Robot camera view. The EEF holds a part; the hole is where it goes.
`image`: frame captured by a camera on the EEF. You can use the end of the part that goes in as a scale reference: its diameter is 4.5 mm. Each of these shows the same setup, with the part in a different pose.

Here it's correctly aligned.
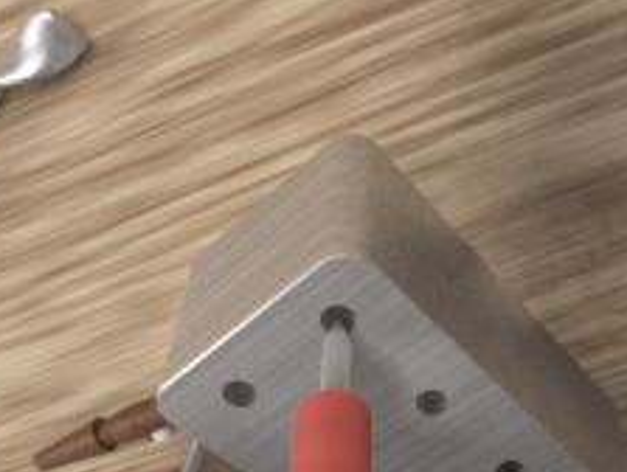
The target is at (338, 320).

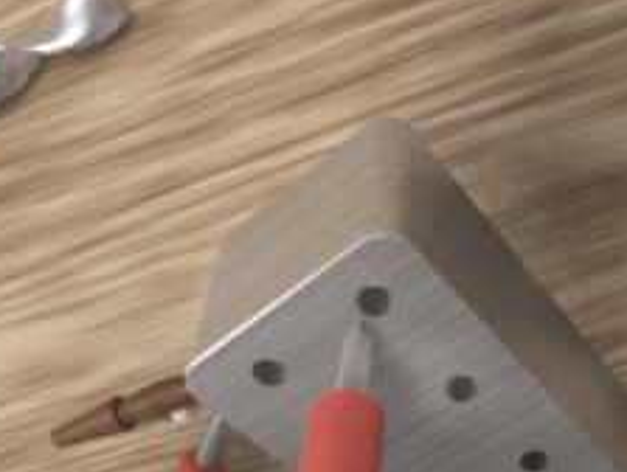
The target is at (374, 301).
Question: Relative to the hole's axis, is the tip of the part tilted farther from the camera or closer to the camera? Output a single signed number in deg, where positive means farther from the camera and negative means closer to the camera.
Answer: 0
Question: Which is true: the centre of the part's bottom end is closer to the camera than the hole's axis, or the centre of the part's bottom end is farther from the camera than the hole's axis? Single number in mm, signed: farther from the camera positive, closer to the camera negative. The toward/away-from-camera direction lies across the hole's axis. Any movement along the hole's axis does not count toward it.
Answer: 2.7
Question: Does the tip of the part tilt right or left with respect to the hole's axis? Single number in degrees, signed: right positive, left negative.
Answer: 3
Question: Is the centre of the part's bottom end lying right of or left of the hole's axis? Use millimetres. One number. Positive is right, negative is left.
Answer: -1.9
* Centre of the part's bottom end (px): (361, 320)

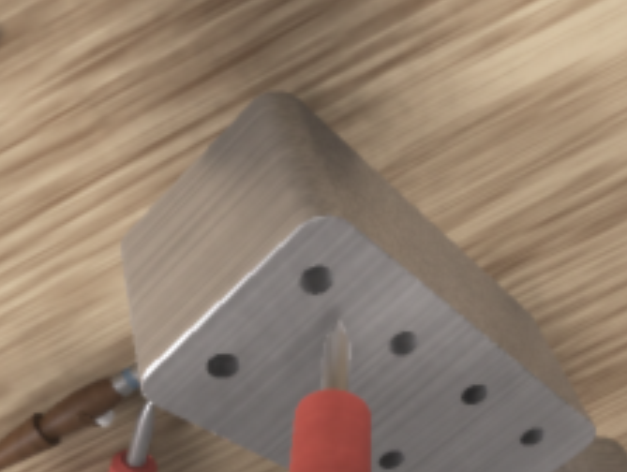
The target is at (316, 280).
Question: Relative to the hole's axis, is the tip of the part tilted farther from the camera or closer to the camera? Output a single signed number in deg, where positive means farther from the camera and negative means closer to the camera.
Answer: 8
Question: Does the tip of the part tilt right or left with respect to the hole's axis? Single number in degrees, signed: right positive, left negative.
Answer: 14
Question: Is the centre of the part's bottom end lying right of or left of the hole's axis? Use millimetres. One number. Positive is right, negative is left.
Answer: 1.2
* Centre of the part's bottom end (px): (338, 321)

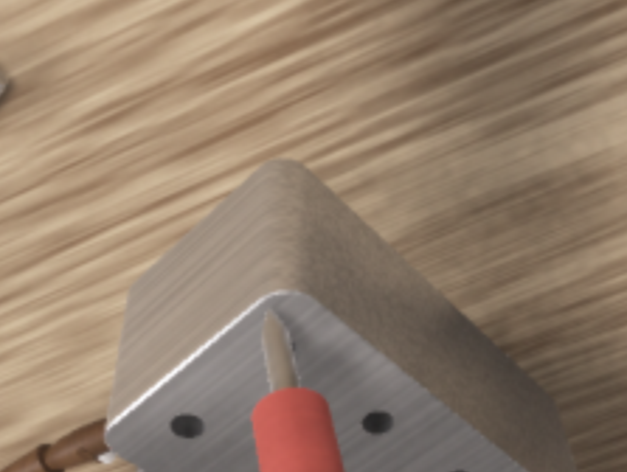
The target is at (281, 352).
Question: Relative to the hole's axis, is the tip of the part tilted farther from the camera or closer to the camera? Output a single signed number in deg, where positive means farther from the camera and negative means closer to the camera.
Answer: -2
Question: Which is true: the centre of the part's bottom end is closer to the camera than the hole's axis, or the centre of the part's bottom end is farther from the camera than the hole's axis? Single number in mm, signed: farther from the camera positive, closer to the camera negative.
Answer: -9.5
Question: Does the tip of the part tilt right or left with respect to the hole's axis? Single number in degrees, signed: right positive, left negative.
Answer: -7
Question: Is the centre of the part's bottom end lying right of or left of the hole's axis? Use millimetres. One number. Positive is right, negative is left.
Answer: -1.9
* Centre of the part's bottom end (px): (269, 308)

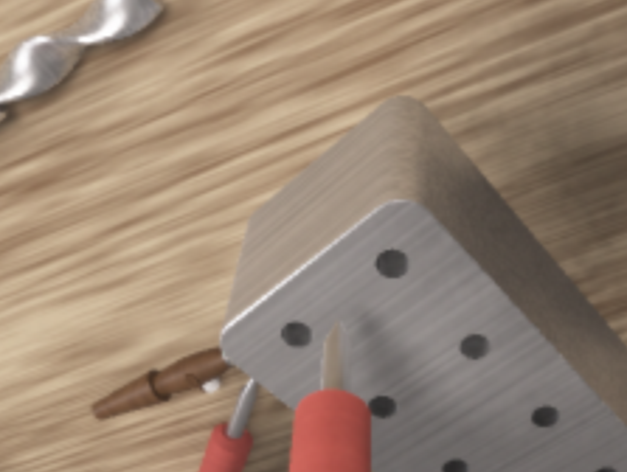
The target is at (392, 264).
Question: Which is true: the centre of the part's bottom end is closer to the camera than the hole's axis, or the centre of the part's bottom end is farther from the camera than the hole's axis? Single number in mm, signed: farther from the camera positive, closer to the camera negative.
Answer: 1.1
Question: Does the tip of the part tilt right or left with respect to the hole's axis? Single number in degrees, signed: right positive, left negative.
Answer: -1
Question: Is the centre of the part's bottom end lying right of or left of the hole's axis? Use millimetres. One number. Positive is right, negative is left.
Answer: -8.8
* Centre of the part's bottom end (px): (338, 321)

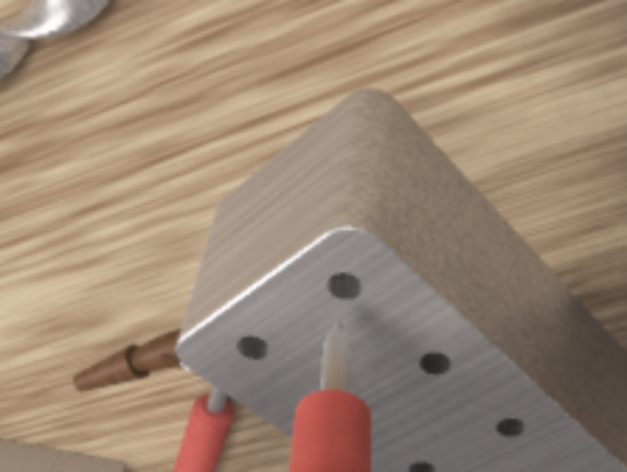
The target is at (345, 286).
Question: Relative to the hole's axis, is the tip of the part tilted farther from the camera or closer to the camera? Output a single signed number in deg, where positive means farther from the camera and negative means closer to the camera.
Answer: 8
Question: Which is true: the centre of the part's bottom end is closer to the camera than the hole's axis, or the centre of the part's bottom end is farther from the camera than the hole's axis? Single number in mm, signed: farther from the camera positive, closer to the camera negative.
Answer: -1.2
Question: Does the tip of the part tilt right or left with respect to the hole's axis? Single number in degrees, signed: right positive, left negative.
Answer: -3
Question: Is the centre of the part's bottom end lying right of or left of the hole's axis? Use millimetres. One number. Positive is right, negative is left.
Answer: -0.2
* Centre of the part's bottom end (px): (338, 321)

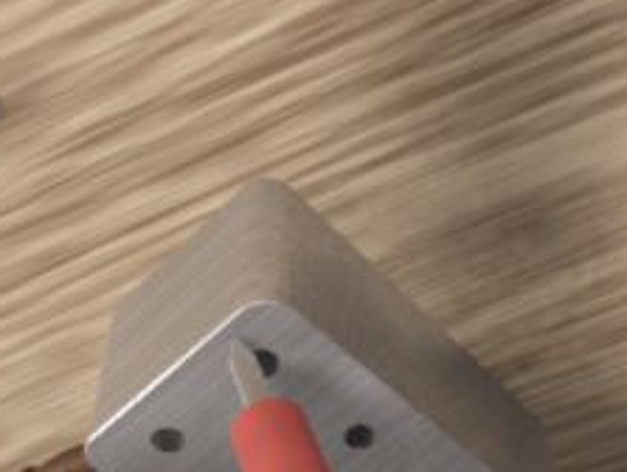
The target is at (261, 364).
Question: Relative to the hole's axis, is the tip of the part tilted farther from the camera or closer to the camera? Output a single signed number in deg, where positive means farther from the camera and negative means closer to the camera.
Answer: 4
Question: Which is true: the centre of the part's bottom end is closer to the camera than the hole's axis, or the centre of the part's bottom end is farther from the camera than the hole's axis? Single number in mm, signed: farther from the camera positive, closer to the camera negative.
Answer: -5.1
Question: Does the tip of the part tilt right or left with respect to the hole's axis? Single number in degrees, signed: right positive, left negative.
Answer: -14
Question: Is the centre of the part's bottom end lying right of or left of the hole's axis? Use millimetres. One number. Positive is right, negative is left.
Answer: -4.7
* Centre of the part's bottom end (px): (234, 339)

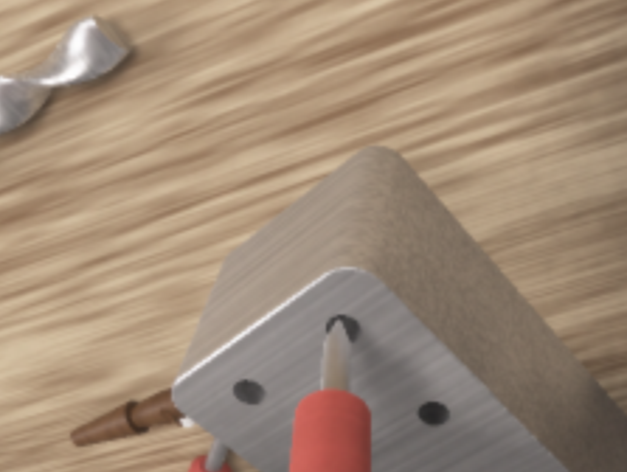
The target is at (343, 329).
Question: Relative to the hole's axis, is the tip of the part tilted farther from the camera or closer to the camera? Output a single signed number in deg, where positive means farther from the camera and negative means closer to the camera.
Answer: 2
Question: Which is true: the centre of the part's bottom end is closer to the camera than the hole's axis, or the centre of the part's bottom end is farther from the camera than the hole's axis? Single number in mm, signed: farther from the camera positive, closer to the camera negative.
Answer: -4.0
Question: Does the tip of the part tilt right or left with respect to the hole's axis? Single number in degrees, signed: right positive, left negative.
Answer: -6
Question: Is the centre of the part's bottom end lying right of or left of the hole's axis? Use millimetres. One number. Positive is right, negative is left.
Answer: -1.1
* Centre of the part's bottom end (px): (338, 321)
